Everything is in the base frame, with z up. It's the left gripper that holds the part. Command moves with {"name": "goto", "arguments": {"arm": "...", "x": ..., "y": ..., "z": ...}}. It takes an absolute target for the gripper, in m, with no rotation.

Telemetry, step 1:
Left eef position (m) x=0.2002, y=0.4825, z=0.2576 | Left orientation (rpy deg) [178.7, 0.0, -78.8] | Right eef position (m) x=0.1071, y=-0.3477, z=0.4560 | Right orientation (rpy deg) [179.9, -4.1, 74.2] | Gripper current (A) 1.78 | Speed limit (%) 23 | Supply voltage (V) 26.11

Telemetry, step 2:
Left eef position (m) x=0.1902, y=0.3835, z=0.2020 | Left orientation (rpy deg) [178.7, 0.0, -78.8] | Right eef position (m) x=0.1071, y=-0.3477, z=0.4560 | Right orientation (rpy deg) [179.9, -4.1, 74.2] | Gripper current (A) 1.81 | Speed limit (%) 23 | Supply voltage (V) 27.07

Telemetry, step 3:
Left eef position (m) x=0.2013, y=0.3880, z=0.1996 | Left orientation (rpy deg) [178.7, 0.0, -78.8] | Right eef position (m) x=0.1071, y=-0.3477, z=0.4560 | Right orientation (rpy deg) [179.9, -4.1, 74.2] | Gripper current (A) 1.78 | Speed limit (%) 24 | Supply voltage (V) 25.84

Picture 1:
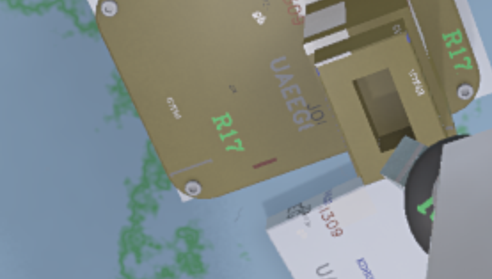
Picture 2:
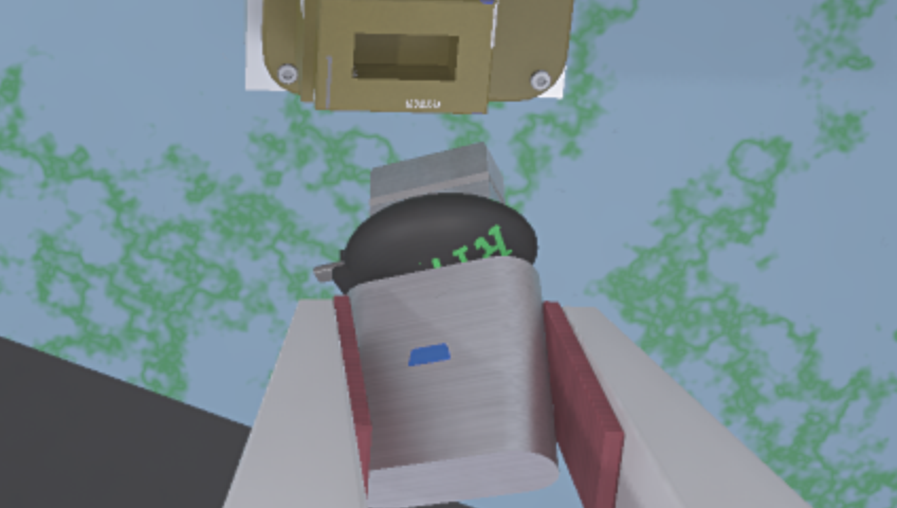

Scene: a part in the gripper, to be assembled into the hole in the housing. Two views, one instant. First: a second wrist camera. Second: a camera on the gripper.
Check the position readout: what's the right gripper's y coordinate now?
-0.3477 m
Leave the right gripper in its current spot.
{"name": "goto", "arguments": {"arm": "right", "x": 0.1071, "y": -0.3477, "z": 0.4560}}
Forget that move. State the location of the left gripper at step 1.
x=0.2002, y=0.4825, z=0.2576
